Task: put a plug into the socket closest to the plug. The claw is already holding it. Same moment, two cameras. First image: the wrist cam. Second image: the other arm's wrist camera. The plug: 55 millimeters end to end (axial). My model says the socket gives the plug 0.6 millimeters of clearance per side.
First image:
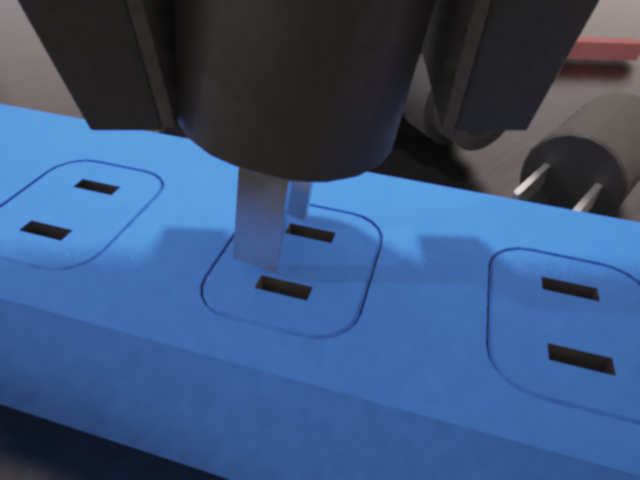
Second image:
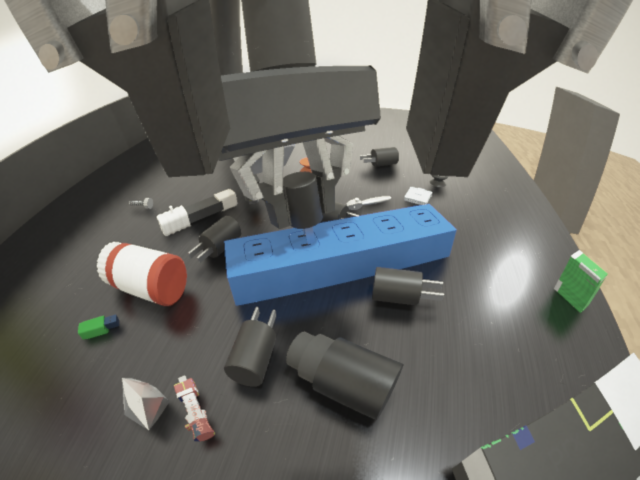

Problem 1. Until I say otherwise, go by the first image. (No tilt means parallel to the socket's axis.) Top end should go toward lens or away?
away
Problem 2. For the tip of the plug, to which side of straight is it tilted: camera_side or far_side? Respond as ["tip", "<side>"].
["tip", "far_side"]
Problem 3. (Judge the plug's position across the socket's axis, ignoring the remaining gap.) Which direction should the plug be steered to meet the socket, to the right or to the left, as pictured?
It should be steered to the right.
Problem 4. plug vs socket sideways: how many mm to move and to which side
3.8 mm, right
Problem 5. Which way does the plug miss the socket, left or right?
left
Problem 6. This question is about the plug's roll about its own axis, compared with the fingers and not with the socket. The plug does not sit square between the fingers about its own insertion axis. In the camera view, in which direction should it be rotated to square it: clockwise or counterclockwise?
Counterclockwise
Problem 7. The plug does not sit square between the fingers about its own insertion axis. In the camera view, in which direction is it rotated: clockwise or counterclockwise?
Clockwise
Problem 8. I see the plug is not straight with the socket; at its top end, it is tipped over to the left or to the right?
It is tipped to the right.
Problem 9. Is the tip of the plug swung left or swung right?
It's swung left.
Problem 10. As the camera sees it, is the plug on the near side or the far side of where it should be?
the far side
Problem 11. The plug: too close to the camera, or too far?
Too far
